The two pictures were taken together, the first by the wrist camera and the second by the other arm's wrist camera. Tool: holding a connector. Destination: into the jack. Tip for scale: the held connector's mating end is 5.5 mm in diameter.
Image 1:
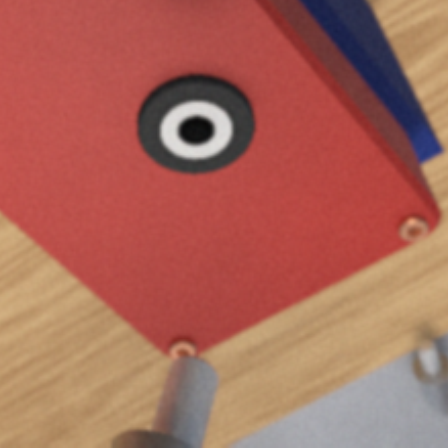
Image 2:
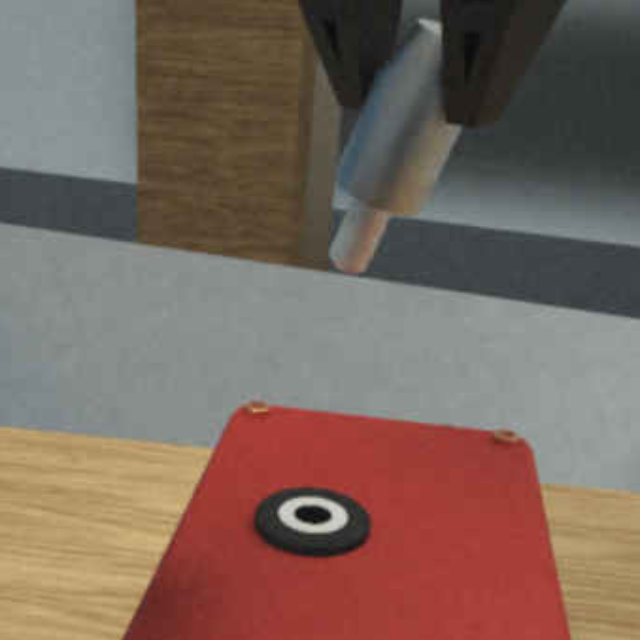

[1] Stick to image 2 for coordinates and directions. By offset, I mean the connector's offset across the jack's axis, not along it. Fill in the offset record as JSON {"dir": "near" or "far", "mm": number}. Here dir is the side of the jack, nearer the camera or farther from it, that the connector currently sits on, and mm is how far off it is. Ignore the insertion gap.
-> {"dir": "near", "mm": 3}

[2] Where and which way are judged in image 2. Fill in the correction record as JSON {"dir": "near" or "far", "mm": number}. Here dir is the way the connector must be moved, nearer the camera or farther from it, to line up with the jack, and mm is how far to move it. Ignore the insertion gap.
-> {"dir": "far", "mm": 3}

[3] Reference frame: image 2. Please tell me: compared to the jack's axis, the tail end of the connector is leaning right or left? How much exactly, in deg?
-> right, 17 degrees

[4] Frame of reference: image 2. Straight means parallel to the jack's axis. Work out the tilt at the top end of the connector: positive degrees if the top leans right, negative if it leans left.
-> +17°

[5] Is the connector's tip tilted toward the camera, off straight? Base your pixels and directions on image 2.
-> No.

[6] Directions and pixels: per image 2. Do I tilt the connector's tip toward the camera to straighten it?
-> Yes.
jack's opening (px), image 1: (196,130)
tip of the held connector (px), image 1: (196,366)
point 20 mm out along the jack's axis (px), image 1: (206,226)
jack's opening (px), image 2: (312,514)
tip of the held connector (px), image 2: (345,265)
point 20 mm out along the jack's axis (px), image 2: (323,401)
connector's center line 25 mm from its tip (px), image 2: (426,85)
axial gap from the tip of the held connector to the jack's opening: 42 mm
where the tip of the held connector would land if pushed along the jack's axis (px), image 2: (320,524)
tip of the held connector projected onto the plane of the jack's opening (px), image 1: (178,124)
